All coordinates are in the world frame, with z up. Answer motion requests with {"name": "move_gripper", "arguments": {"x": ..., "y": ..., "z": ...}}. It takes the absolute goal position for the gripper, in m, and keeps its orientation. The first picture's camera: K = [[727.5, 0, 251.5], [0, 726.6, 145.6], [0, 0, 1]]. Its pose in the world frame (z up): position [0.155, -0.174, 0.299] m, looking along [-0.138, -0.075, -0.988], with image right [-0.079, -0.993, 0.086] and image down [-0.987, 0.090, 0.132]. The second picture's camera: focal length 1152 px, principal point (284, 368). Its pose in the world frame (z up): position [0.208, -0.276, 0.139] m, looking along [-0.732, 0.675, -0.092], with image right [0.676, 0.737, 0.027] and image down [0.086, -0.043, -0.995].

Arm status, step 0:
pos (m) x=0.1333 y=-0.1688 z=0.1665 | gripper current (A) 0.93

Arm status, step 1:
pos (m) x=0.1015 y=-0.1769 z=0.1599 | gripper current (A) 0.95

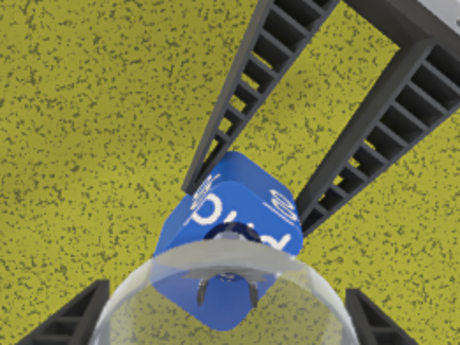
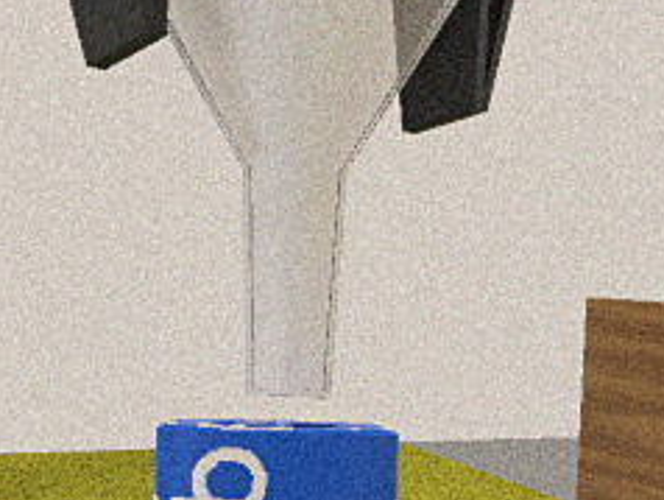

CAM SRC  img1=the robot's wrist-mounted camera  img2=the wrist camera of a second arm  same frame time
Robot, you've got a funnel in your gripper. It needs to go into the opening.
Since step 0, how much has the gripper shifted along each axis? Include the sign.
x=-0.0318 y=-0.0081 z=-0.0066

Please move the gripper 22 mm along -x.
{"name": "move_gripper", "arguments": {"x": 0.0795, "y": -0.1769, "z": 0.1599}}
